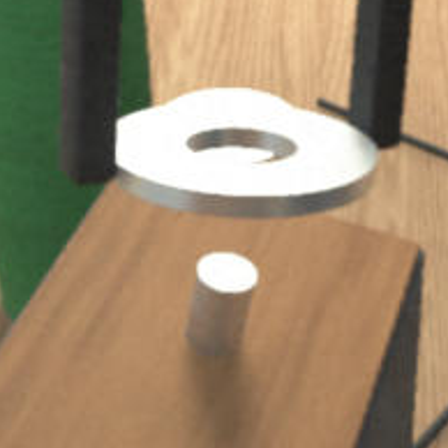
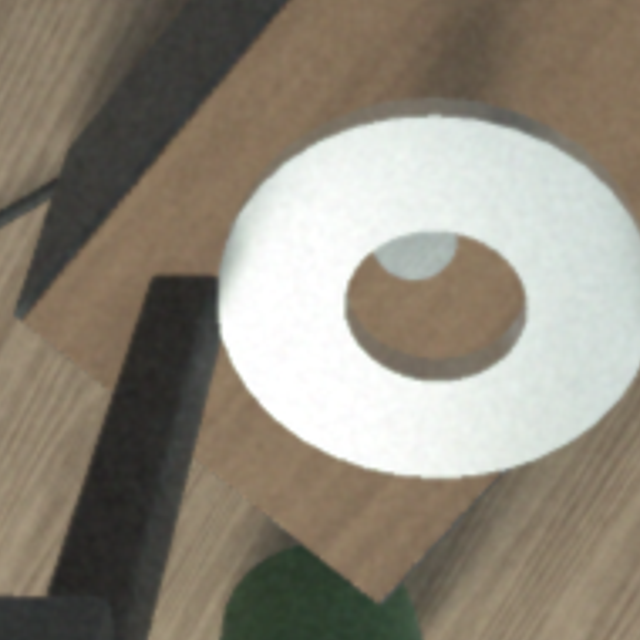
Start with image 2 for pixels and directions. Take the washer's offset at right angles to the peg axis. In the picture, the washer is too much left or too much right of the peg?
Too much right
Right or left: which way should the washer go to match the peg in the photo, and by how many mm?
Left, 3.6 mm
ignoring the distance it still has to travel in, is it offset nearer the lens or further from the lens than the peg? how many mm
nearer the lens, 3.3 mm
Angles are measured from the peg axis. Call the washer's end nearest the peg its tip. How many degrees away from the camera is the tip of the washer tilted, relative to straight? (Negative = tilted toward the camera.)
-16°
